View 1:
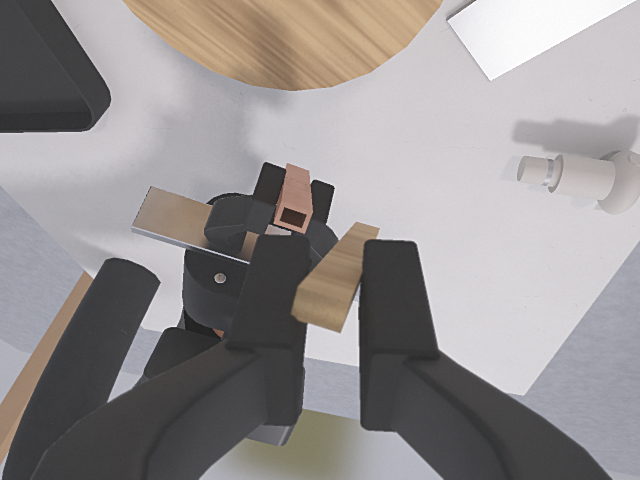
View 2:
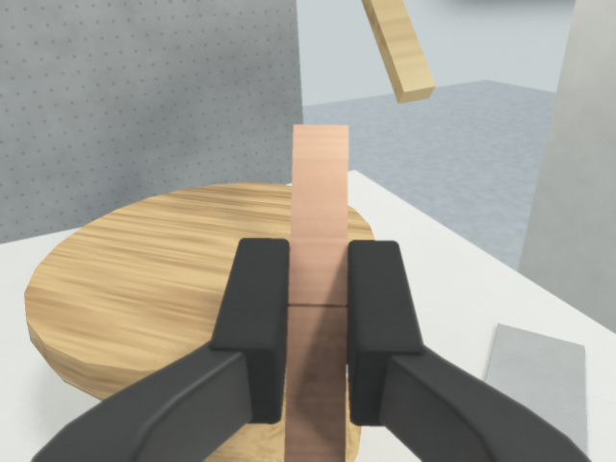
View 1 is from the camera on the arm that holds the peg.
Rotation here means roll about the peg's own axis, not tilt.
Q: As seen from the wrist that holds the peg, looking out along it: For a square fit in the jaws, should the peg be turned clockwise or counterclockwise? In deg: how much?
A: counterclockwise, 12°
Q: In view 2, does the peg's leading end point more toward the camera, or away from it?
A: toward
